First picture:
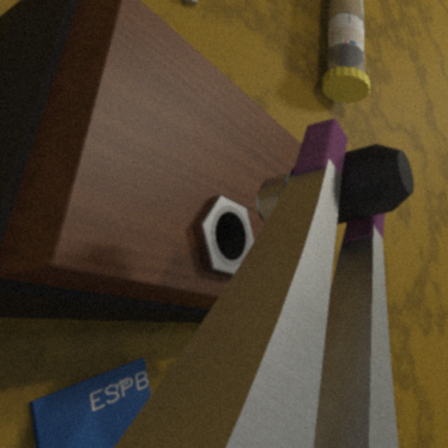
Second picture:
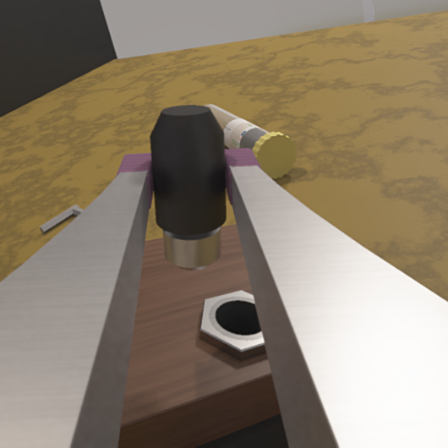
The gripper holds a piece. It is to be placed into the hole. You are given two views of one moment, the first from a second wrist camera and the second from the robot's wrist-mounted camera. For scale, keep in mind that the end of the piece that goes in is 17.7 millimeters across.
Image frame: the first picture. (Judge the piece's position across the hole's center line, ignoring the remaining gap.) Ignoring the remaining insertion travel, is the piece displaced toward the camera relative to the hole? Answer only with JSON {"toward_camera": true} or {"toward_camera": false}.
{"toward_camera": true}
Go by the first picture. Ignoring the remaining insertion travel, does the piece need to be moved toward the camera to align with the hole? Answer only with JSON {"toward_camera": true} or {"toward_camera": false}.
{"toward_camera": false}
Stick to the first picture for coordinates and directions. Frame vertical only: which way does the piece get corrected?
Toward the bottom
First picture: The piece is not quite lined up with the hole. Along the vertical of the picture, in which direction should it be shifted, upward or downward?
Downward
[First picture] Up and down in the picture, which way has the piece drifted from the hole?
Up
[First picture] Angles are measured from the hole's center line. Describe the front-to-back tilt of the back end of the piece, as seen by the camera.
Leaning toward the camera
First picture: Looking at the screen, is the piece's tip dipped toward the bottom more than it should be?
Yes
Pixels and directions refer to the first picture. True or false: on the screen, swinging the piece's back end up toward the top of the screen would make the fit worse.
True
